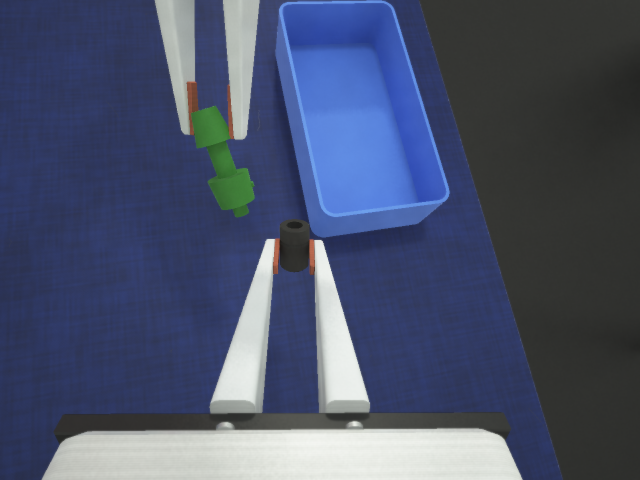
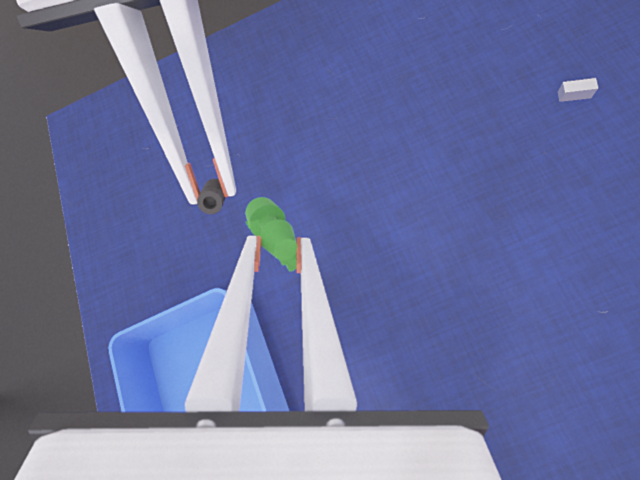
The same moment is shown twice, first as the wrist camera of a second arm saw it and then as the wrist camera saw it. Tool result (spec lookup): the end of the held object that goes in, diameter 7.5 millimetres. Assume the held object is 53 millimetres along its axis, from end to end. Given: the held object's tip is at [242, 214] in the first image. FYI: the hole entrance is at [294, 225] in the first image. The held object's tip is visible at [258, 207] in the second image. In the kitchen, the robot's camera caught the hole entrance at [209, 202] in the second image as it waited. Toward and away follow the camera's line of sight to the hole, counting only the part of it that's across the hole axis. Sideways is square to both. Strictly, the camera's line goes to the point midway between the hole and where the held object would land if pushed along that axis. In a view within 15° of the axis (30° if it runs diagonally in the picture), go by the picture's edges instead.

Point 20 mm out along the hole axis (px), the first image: [295, 187]
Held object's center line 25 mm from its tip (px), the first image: [224, 167]
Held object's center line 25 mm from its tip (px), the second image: [269, 225]
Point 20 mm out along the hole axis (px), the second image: [203, 216]
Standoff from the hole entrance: 1.5 mm
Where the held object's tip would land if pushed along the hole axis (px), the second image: [258, 206]
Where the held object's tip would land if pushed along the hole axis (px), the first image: [242, 217]

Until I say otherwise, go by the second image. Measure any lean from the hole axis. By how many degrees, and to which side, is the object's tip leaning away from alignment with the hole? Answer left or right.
18 degrees, left

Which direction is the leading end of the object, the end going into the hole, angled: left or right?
left

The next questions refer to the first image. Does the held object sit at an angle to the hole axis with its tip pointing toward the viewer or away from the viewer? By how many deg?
7° toward

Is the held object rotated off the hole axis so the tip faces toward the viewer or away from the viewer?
Toward
